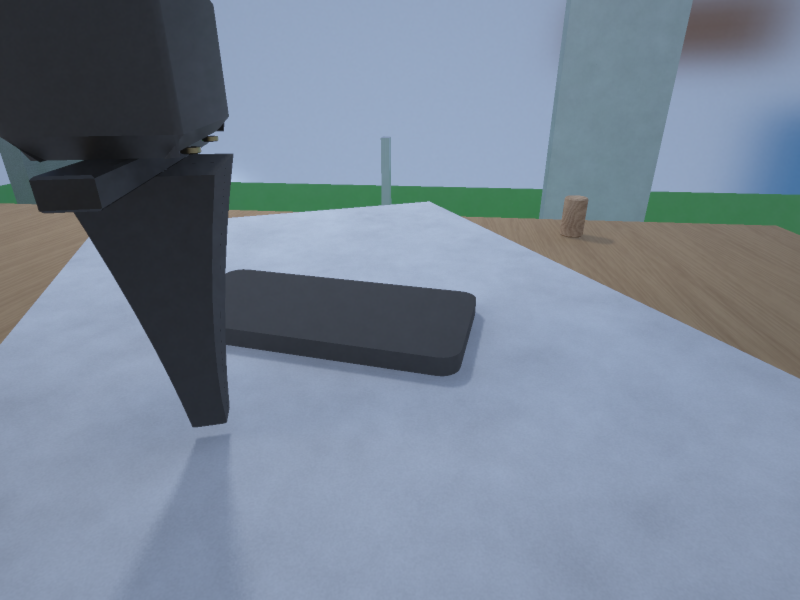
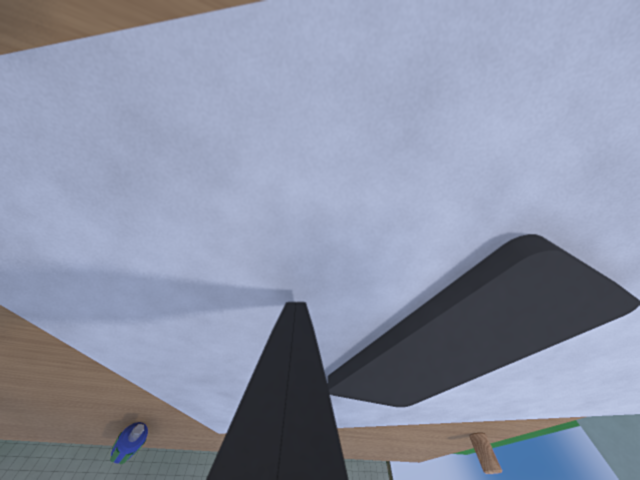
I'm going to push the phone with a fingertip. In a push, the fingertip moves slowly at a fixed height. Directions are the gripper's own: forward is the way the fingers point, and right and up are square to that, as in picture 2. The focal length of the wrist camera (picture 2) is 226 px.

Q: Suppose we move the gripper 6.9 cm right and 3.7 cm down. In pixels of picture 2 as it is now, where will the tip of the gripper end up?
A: (422, 345)

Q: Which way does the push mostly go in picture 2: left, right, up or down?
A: right

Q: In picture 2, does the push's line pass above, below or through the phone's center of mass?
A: Through it

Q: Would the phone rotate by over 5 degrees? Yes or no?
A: No

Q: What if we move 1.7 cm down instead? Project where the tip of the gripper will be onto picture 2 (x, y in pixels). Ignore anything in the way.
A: (298, 327)

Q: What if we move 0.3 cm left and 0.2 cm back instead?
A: (291, 311)

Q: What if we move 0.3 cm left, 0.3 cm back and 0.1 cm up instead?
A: (288, 311)
